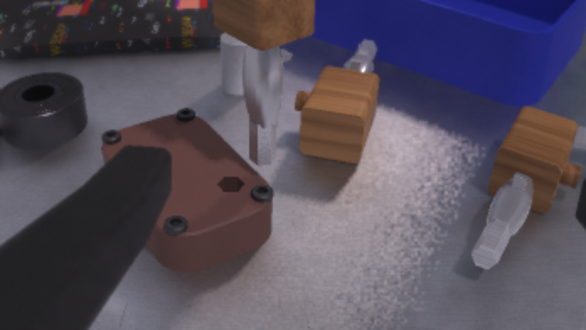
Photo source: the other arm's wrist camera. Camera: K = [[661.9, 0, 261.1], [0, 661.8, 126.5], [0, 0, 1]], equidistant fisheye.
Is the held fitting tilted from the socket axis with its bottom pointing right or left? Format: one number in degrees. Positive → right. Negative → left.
0

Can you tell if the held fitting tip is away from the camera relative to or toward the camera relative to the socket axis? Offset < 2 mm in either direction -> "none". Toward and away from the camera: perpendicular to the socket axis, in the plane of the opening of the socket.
away

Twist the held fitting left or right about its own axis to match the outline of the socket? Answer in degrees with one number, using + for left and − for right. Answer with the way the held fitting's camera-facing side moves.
7

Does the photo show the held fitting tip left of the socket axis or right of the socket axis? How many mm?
right, 10.1 mm

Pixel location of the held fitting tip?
(262, 158)

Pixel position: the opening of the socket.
(230, 184)

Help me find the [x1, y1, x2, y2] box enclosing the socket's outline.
[217, 176, 244, 191]

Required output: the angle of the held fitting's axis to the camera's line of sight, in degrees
55°

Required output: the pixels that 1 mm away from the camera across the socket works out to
1.9

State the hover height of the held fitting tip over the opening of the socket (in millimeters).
5.3 mm

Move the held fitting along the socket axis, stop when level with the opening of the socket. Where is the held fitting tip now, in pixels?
(262, 172)

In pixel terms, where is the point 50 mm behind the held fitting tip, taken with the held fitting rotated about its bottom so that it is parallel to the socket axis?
(263, 12)
